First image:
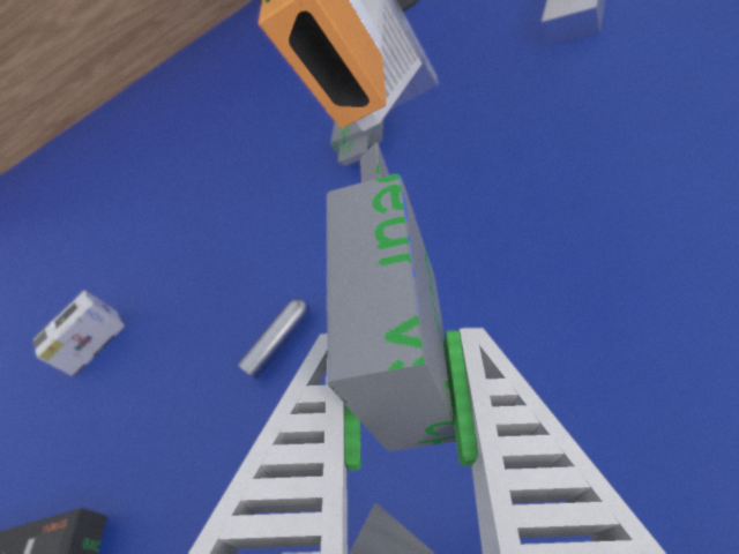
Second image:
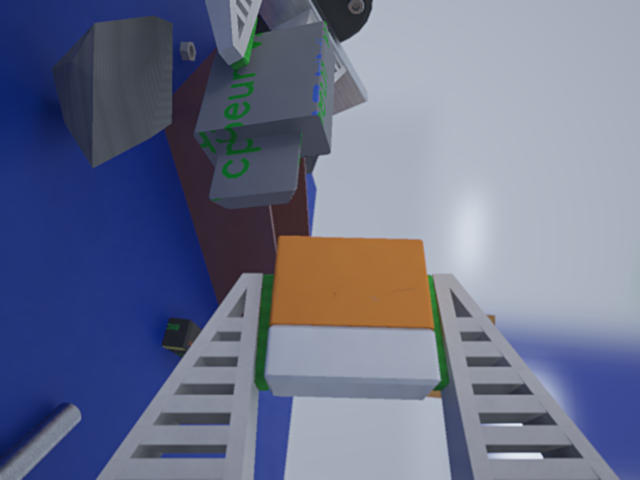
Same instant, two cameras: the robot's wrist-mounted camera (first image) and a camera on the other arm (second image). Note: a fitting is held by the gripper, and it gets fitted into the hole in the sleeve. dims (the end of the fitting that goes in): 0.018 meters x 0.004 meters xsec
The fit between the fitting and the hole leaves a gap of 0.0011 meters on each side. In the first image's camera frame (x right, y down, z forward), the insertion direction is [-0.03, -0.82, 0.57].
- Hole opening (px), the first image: (327, 67)
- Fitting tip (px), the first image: (380, 180)
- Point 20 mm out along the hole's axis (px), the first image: (325, 145)
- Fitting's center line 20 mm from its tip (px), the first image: (388, 264)
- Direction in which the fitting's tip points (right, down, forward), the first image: [-0.05, -0.80, 0.60]
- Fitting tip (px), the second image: (254, 200)
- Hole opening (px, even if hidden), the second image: (348, 252)
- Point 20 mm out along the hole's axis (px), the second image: (347, 168)
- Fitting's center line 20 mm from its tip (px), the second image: (266, 126)
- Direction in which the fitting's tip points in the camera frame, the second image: [-0.05, 0.86, -0.51]
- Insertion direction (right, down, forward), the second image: [-0.03, 0.84, -0.54]
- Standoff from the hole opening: 11.4 mm
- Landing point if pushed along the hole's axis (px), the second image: (247, 250)
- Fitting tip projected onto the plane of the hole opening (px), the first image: (377, 140)
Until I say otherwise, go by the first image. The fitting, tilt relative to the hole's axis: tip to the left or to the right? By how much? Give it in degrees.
1 deg left
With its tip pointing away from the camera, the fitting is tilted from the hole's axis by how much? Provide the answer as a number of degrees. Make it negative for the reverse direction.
2
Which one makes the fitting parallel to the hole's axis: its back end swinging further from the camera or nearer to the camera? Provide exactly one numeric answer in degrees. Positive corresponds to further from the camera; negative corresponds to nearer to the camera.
2
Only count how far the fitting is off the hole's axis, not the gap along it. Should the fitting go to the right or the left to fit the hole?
It should go to the left.
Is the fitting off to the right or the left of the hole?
It's off to the right.
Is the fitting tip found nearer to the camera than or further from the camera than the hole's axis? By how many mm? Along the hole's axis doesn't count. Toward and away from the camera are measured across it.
15.8 mm further
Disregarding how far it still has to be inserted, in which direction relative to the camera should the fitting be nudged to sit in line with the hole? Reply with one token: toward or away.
toward
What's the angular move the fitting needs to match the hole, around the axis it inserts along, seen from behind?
13 degrees counterclockwise
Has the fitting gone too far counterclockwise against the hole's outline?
No
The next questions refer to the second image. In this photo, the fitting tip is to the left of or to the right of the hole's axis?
Left
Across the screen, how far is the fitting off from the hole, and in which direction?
18.1 mm to the left
